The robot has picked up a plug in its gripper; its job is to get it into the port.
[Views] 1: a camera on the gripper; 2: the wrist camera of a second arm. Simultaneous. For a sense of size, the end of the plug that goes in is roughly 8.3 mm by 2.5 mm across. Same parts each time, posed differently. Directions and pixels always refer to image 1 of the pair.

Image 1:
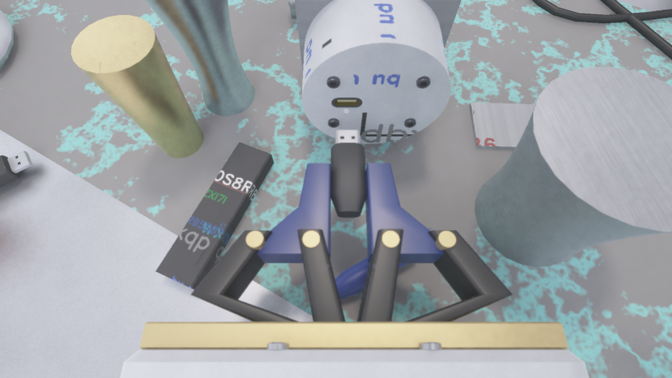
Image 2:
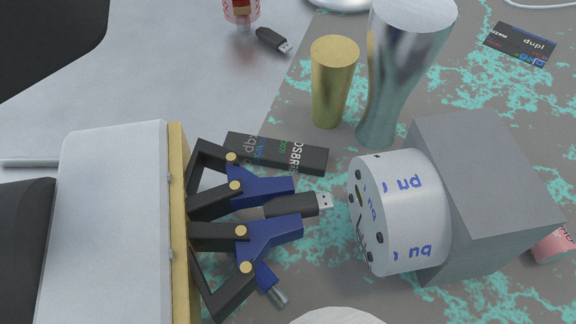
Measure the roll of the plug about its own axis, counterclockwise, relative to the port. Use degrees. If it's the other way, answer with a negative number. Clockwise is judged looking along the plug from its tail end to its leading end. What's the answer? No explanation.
0
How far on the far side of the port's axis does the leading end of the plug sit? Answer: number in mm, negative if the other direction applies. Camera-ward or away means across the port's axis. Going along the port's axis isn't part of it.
0.0
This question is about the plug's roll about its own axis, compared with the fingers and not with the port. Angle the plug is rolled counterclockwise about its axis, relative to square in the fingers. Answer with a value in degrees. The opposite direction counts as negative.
0
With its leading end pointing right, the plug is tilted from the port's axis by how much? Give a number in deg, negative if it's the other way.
0
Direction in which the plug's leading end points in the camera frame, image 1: [0.00, -0.91, 0.42]

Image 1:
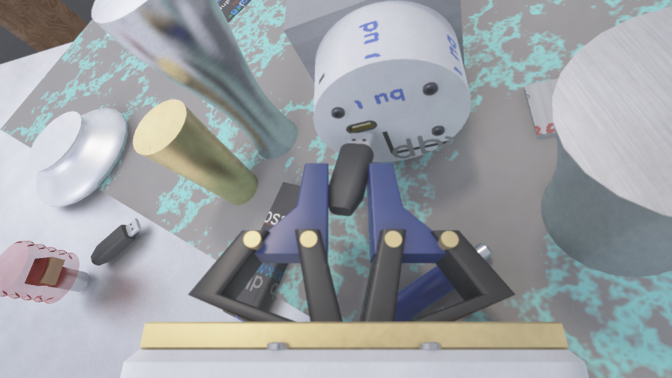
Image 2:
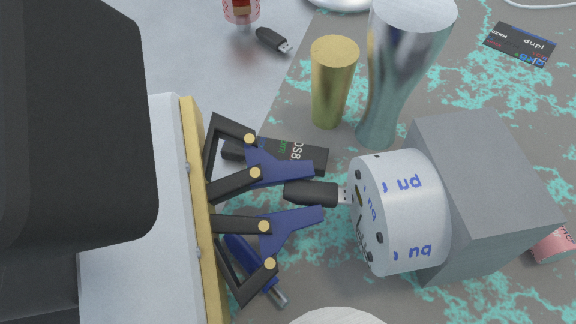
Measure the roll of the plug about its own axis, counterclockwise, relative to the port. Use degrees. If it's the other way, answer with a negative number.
-5
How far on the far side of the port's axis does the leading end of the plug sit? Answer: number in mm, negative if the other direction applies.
0.0
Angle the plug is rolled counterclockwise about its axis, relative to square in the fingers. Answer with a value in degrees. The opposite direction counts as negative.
+15
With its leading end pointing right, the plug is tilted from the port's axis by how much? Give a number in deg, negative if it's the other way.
+14
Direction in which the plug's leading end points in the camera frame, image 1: [0.25, -0.84, 0.48]
